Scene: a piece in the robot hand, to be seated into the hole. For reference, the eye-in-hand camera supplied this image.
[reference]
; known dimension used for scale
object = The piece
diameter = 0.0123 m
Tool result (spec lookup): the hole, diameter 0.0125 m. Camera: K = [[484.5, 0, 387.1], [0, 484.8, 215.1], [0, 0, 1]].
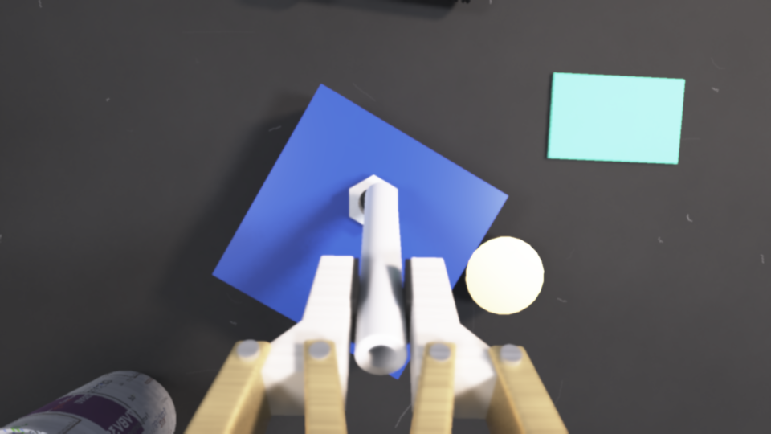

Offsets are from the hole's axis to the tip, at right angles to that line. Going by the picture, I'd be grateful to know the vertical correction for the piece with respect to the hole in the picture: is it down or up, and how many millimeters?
Down, 3 mm
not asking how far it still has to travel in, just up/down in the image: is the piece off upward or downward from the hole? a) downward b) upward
b
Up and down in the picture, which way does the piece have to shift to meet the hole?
Down
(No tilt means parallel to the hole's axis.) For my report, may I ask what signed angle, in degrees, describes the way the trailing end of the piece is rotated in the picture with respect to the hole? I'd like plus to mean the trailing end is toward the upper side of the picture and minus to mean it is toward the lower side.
-22.9°
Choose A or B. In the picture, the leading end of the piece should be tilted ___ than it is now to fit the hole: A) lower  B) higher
A
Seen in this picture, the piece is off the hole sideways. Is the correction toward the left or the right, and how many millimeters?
Toward the left, 3 mm
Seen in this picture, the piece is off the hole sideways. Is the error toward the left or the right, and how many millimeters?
Toward the right, 3 mm
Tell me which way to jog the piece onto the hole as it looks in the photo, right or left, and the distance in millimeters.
Left, 3 millimeters
